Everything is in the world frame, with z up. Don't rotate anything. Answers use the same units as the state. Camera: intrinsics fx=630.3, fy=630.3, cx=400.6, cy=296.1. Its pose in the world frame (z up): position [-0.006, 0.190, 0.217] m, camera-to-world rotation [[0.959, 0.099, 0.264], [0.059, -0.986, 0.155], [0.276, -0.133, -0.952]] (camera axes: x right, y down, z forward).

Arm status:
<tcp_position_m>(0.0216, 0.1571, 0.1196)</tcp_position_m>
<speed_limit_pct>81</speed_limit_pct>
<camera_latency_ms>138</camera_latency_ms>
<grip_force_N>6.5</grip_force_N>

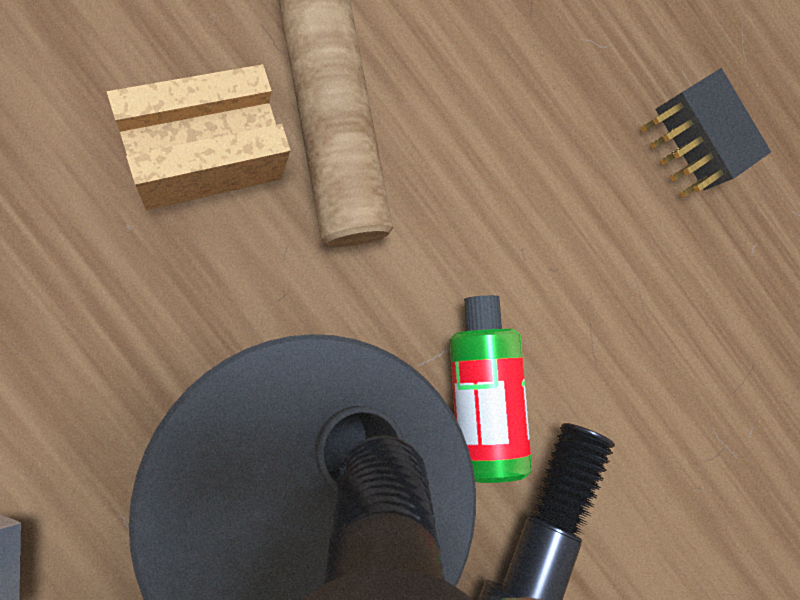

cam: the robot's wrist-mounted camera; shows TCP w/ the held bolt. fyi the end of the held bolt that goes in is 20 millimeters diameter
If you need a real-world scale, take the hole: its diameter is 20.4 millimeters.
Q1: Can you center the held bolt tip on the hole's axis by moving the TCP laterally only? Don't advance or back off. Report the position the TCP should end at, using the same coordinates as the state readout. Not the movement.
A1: (0.0222, 0.1599, 0.1196)

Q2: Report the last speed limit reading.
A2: 81%
